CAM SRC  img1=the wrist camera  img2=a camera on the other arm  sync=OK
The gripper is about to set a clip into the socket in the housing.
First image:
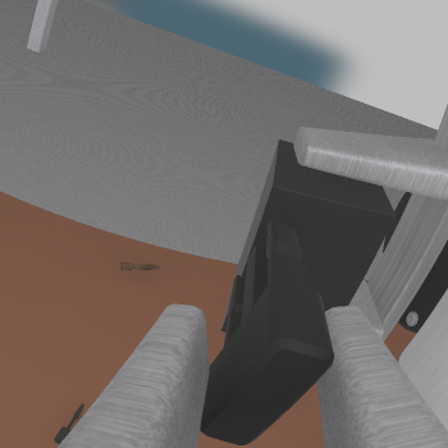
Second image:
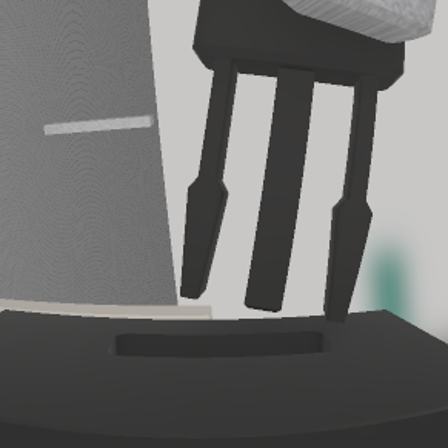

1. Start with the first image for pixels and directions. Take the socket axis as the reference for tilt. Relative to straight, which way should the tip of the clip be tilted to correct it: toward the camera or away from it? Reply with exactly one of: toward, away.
toward
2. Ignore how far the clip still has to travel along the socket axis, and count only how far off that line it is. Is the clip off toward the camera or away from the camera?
toward the camera
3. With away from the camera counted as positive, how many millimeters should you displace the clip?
7 mm
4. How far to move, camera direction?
7 mm away from the camera.
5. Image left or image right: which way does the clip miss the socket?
Image left
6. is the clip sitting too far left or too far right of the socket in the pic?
too far left
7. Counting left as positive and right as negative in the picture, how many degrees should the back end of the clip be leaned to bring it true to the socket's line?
3.9°
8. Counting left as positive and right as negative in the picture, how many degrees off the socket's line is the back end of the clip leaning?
-3.9°
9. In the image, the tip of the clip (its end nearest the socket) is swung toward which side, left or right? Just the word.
left
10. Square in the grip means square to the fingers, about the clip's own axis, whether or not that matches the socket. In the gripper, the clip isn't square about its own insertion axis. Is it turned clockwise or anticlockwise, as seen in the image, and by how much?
clockwise, 27.0°
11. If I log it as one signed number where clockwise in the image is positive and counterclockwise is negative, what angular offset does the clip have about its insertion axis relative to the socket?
11.4°
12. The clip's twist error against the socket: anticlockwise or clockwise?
The twist error is clockwise.
